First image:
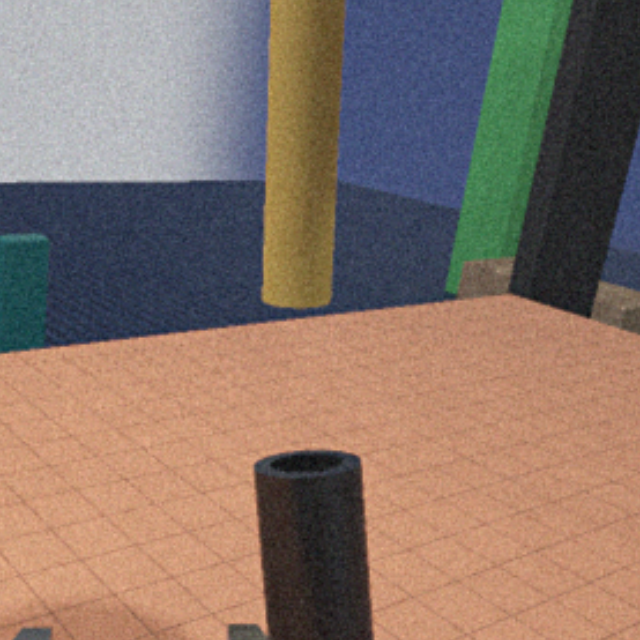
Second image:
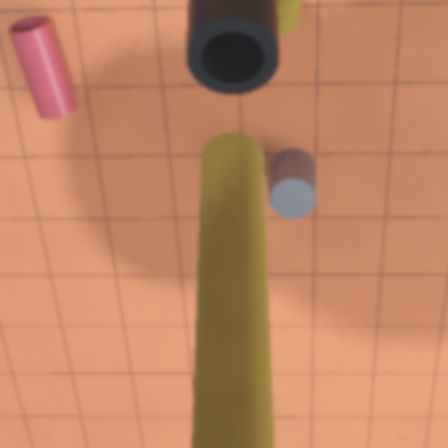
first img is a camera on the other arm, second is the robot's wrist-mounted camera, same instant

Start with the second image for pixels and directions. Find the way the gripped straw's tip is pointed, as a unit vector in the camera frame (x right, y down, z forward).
[-0.01, -0.75, 0.66]
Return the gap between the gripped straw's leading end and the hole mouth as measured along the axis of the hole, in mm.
25.4 mm
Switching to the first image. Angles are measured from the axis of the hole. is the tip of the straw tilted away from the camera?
yes
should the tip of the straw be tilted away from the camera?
no
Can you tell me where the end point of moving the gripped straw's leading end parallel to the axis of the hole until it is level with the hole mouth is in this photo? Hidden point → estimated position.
[309, 463]
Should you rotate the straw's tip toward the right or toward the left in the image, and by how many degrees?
Toward the right, 6°
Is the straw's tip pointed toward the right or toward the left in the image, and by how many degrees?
Toward the left, 6°
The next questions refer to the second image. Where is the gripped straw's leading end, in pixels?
[232, 159]
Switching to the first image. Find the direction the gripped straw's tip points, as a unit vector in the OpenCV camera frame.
[0.01, 0.96, 0.28]
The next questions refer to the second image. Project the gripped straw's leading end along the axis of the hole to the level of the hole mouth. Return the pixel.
[232, 56]
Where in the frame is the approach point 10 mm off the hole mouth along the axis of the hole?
[232, 96]
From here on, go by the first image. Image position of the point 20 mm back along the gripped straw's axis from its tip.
[301, 165]
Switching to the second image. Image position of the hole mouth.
[232, 58]
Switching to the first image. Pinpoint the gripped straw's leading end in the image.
[296, 300]
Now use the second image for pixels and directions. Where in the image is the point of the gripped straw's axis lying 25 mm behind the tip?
[232, 258]
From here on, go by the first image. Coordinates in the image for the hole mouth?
[306, 462]
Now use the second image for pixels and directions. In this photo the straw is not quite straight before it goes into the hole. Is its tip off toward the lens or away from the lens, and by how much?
Away from the lens, 10°
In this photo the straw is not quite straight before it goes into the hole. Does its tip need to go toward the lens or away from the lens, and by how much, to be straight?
Toward the lens, 10°
